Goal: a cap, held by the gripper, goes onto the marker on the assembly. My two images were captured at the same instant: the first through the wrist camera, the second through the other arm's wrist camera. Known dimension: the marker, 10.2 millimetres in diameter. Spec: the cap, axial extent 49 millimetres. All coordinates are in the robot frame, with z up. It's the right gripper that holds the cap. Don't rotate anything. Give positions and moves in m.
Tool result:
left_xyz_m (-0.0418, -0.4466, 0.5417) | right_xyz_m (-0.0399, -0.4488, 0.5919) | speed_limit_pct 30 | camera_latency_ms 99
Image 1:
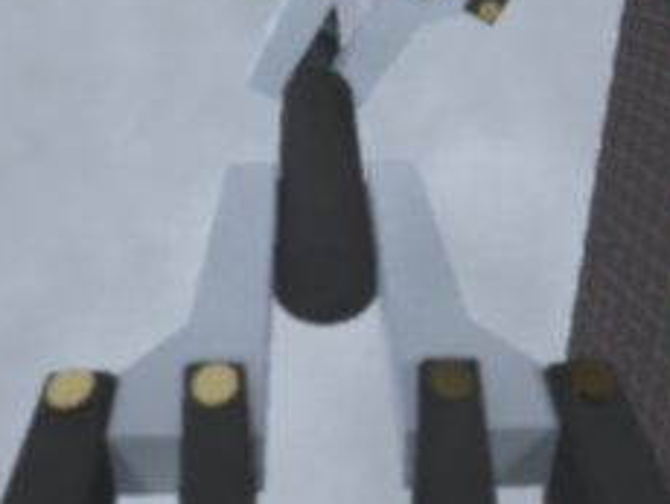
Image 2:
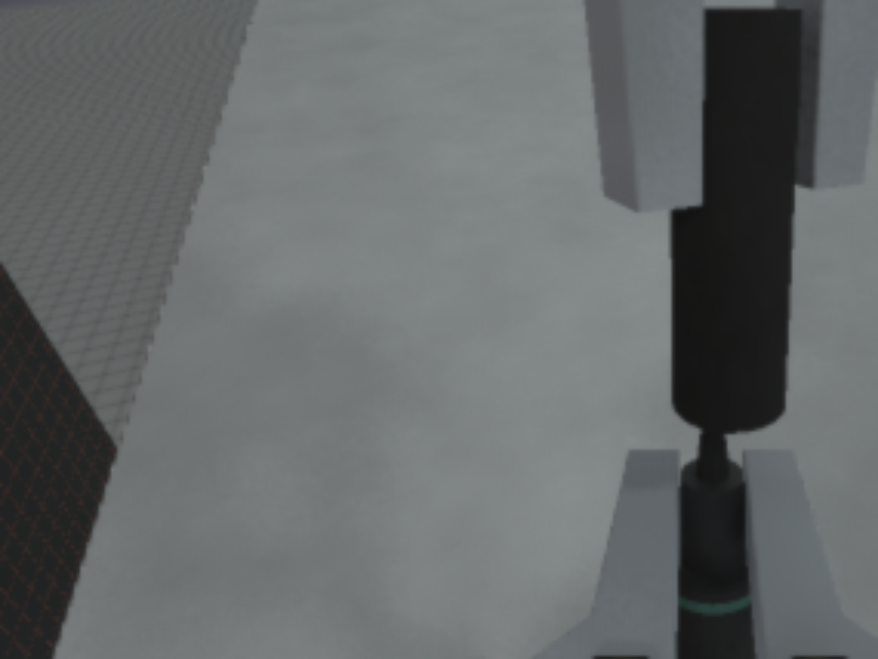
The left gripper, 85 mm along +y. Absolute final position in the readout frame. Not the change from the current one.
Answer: (-0.0418, -0.3616, 0.5417)
